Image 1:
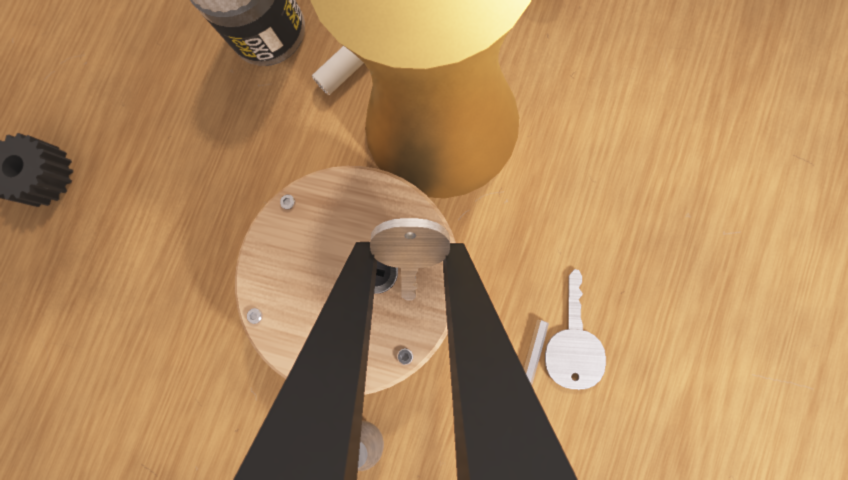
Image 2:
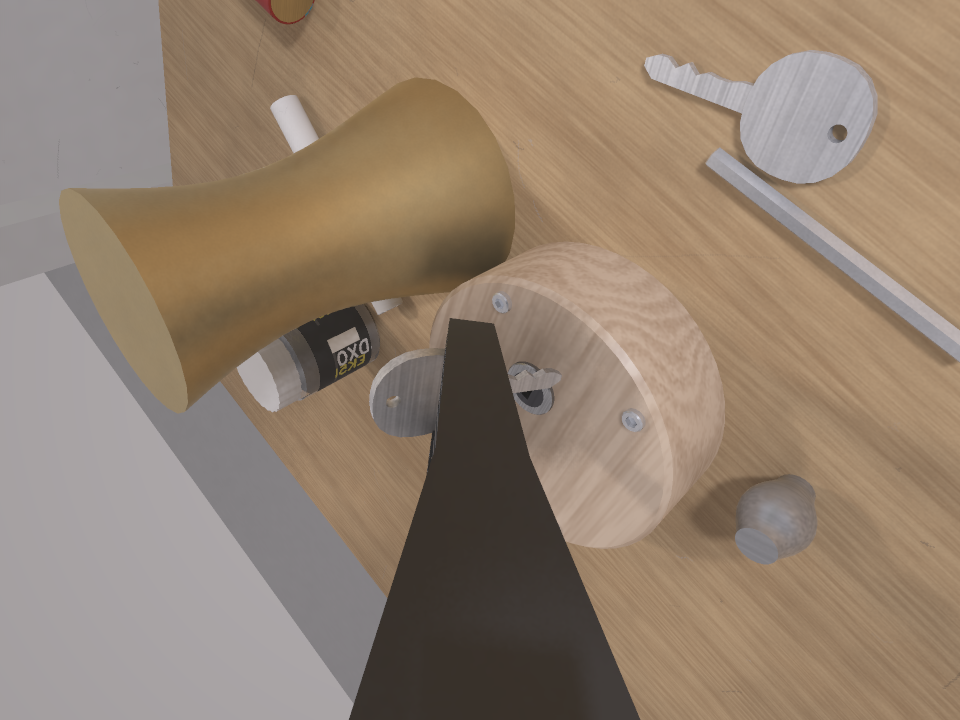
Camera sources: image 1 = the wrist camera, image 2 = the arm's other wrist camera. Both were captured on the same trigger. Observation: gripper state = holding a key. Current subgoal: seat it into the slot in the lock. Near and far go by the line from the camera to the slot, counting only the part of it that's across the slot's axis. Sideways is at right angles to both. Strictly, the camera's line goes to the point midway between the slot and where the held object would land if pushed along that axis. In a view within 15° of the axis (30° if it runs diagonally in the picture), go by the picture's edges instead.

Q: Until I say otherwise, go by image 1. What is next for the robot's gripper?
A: Swing the key's tail end 6.2 degrees to the left and 24.6 degrees toward the bottom of the picture, pivoting on its leading end. Roll it 15.1 degrees clockwise, as seen from its tail end. Move the key 14.8 mm to the left and 11.5 mm toward the top of the picture. Then slide it straight in.
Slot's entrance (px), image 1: (376, 271)
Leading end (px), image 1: (409, 298)
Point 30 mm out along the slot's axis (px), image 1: (361, 265)
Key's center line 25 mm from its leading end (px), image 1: (409, 269)
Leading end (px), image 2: (559, 375)
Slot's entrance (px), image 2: (527, 389)
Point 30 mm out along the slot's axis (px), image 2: (461, 437)
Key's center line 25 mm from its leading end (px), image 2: (481, 386)
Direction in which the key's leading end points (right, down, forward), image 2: [0.91, -0.10, 0.40]
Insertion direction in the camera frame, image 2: [0.68, -0.43, 0.59]
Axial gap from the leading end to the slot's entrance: 2.1 mm
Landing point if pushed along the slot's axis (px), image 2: (563, 372)
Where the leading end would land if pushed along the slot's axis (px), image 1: (410, 298)
